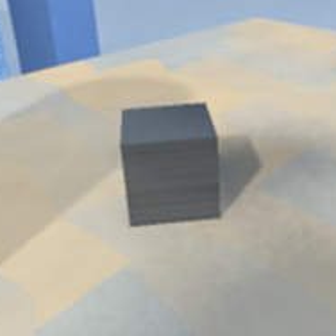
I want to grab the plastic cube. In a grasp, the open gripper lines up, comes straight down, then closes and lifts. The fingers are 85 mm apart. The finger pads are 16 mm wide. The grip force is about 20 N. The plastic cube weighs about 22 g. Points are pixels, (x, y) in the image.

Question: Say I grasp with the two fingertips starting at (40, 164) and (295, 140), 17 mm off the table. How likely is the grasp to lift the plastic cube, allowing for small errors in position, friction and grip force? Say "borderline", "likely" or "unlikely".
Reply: likely
